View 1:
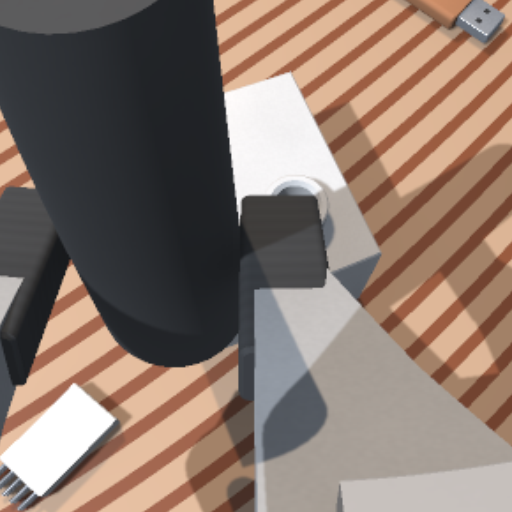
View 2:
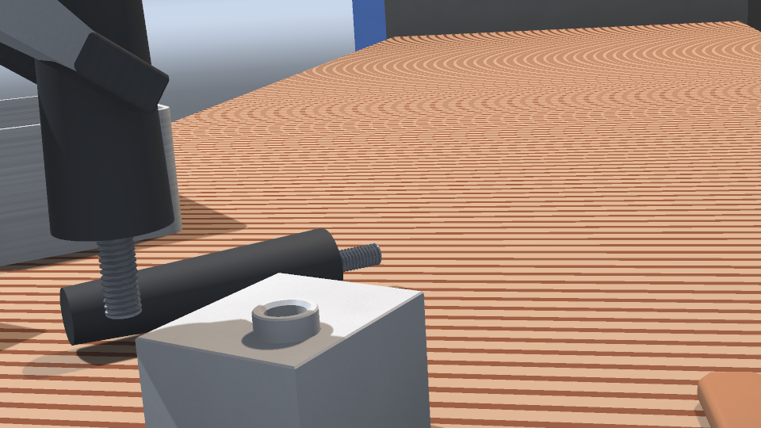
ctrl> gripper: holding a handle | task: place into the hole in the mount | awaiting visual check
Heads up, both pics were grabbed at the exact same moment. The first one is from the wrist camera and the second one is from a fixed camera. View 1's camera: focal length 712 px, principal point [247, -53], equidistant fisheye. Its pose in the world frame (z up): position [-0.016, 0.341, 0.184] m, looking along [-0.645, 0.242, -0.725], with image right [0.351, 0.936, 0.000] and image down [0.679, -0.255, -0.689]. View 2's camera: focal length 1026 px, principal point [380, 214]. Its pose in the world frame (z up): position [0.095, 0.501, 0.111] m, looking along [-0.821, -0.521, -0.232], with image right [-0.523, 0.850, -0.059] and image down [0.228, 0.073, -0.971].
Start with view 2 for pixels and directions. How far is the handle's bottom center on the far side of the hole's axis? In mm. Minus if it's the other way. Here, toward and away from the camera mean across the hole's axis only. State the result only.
8.8
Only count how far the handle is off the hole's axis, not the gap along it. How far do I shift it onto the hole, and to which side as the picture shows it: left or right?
33.8 mm to the right
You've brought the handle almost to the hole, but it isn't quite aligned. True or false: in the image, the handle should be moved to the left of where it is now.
False
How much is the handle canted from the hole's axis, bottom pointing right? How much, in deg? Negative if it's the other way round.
0
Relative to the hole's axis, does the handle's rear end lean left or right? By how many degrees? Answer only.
0°
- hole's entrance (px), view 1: [295, 203]
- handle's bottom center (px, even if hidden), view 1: [182, 322]
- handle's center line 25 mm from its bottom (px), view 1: [170, 288]
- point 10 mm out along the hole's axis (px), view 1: [298, 184]
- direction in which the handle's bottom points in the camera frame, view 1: [-0.01, 0.69, 0.72]
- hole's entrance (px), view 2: [285, 308]
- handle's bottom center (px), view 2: [123, 313]
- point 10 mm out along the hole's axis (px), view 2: [281, 262]
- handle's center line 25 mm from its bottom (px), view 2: [110, 200]
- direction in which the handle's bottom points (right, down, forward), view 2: [0.05, 0.97, 0.24]
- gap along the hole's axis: 0.2 mm
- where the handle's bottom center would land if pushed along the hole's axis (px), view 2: [124, 314]
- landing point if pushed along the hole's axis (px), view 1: [182, 322]
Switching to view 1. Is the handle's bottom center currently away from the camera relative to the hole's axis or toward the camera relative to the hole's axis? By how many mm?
25.8 mm toward
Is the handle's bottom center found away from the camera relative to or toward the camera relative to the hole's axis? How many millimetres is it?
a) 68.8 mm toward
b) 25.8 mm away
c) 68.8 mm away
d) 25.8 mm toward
d
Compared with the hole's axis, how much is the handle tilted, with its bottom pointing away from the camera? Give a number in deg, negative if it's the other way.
0
